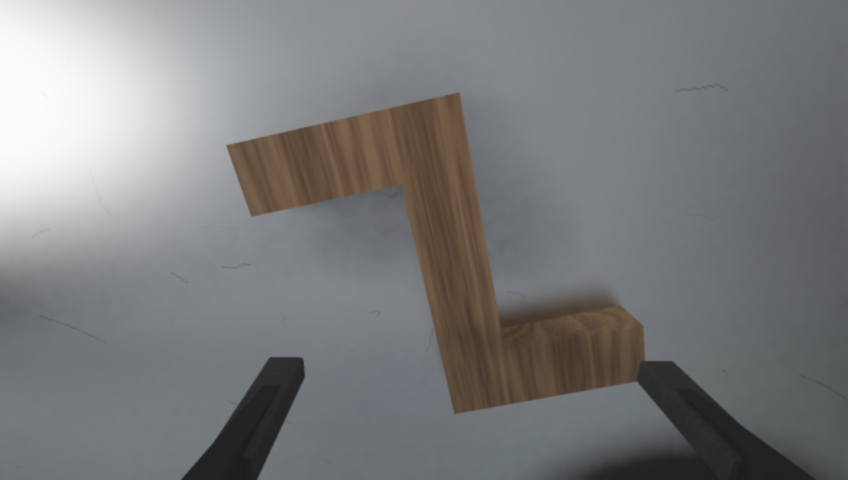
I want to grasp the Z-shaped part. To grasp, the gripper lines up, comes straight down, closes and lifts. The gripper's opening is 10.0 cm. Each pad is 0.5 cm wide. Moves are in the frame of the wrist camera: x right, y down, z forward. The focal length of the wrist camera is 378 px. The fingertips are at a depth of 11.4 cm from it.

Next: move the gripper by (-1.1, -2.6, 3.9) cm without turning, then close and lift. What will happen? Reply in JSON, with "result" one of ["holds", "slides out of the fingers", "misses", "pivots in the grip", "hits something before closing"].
{"result": "holds"}

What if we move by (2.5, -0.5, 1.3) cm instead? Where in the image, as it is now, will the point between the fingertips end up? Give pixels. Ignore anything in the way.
(540, 342)

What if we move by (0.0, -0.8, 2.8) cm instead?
(462, 321)

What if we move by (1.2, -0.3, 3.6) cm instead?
(491, 330)

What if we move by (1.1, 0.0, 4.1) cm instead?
(486, 334)

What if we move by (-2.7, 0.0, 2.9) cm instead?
(391, 343)

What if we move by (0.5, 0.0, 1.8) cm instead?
(479, 351)

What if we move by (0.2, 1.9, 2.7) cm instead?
(467, 394)

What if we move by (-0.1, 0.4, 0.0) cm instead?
(469, 383)
